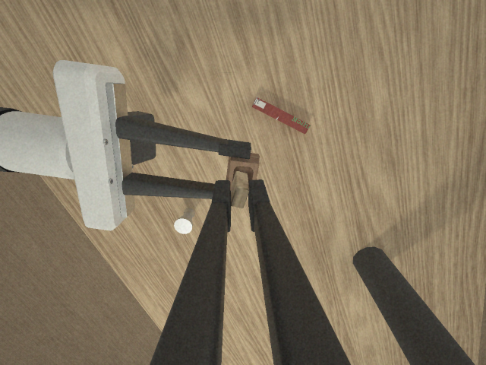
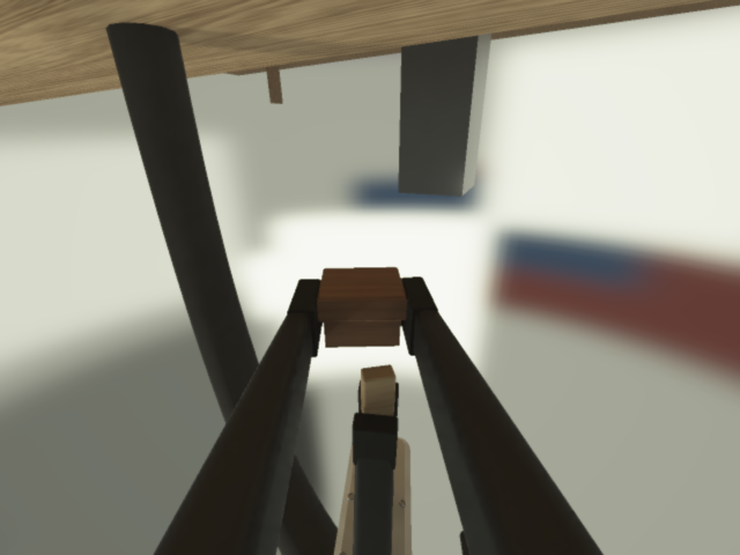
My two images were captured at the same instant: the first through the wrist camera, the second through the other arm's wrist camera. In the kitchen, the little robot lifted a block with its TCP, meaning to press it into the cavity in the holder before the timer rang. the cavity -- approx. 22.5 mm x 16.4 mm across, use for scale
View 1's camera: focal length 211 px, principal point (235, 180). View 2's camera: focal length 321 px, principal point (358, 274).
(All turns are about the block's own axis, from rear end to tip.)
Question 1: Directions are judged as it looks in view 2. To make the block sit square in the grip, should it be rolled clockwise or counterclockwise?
clockwise

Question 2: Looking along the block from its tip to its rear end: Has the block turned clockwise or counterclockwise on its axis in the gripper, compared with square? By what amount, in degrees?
17° counterclockwise

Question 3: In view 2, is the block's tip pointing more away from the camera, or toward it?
toward

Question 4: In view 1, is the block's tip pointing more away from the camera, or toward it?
away
